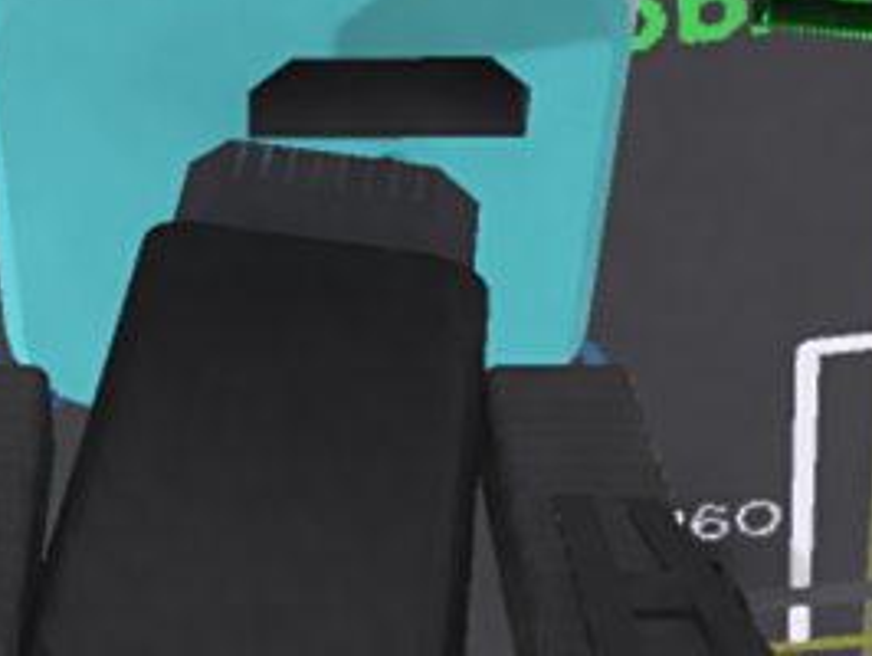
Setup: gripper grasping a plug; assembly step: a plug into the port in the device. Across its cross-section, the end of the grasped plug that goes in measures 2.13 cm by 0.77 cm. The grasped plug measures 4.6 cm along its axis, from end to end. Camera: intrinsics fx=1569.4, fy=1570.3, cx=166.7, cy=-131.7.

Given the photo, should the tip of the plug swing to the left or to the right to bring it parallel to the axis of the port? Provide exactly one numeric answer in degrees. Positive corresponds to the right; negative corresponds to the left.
-11.6

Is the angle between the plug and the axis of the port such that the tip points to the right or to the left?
Right

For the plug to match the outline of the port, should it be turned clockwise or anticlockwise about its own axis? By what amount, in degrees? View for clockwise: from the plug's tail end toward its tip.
Anticlockwise, 0.3°
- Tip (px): (332, 187)
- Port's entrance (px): (388, 98)
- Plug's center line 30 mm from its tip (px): (262, 562)
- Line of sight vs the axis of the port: 41.0°
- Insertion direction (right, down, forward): [0.02, -0.53, 0.85]
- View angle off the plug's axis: 46.7°
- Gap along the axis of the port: 8 mm
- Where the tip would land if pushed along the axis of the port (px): (324, 110)
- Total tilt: 11.7°
